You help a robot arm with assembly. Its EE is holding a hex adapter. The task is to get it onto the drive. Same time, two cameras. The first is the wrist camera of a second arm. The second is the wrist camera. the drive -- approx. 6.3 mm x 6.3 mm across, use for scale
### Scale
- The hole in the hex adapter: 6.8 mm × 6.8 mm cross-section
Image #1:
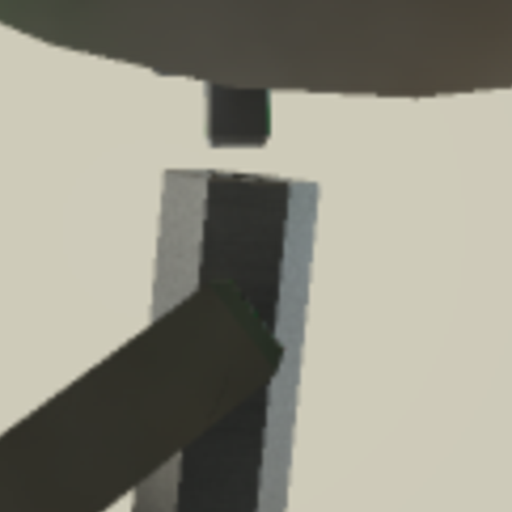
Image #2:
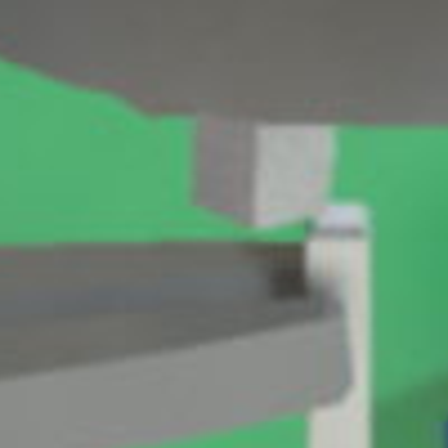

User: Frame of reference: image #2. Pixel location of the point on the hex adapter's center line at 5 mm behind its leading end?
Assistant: (264, 146)
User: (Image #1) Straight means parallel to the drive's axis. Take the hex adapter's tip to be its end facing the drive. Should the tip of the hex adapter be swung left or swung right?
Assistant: It should be swung left.
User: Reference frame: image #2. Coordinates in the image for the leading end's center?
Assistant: (262, 189)
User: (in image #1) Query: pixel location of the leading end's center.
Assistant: (242, 175)
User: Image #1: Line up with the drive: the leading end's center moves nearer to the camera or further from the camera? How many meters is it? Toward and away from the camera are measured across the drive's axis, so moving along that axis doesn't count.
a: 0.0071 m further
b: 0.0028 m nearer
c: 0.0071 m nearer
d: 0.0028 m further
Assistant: a
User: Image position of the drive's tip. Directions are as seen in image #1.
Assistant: (237, 147)
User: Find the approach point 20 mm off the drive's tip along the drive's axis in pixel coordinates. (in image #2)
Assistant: (334, 23)
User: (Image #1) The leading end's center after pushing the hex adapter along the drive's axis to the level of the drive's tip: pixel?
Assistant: (241, 144)
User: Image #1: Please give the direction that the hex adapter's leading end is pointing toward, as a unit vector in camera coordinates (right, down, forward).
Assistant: [0.09, -0.99, -0.09]
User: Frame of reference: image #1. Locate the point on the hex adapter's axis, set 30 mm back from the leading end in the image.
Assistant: (211, 483)
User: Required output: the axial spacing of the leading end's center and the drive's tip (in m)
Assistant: 0.0030 m
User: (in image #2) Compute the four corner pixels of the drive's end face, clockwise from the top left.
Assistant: (310, 203), (363, 202), (363, 227), (308, 228)
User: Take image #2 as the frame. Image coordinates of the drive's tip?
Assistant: (336, 215)
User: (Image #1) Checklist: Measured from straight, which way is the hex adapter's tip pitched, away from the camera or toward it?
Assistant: The tip is pitched 4° toward the camera.
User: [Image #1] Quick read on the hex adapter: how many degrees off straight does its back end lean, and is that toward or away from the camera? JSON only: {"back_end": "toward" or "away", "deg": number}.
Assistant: {"back_end": "away", "deg": 4}
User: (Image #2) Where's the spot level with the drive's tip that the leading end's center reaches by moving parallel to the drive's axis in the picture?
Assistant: (263, 216)
